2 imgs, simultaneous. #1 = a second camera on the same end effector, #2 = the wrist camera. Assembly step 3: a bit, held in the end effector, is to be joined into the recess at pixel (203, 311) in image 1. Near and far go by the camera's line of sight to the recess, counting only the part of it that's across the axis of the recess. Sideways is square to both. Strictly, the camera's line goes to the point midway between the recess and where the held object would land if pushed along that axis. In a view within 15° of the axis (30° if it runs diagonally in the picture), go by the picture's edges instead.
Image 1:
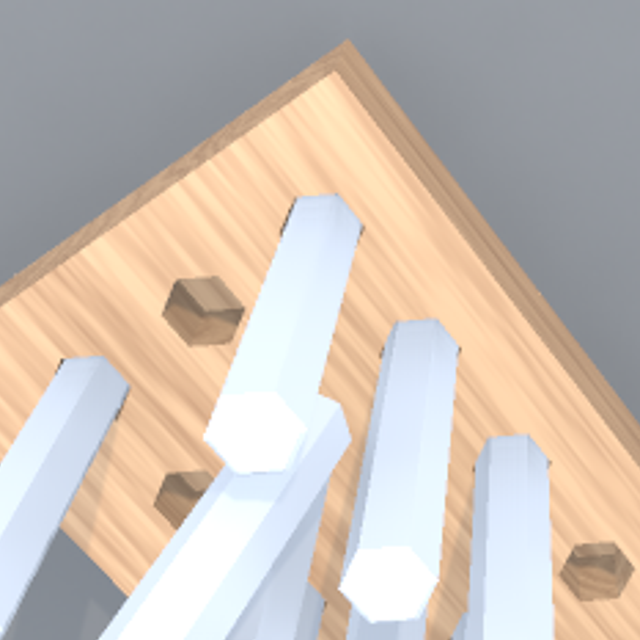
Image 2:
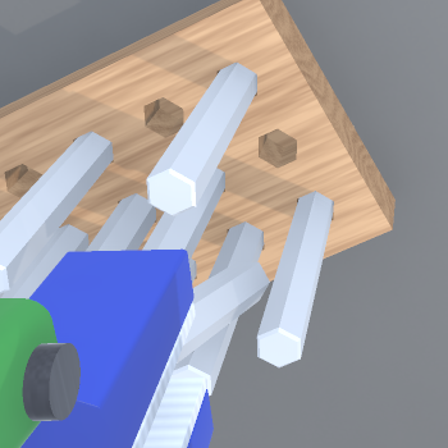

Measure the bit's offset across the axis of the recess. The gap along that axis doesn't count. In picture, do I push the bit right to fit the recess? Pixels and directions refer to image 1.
No

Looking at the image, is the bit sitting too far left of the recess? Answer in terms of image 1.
No

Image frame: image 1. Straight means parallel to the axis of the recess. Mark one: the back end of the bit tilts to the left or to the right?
left

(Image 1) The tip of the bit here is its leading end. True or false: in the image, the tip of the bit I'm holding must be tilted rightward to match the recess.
False

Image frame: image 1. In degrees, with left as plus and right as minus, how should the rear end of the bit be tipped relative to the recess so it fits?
-12.3°

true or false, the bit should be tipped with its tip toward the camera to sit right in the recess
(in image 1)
false

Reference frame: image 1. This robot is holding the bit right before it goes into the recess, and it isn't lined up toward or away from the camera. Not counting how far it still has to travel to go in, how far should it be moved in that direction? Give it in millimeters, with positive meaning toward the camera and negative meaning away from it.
-5.0 mm

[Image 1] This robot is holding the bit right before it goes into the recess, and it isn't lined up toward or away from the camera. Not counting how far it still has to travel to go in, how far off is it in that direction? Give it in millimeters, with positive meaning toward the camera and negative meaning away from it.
+5.0 mm
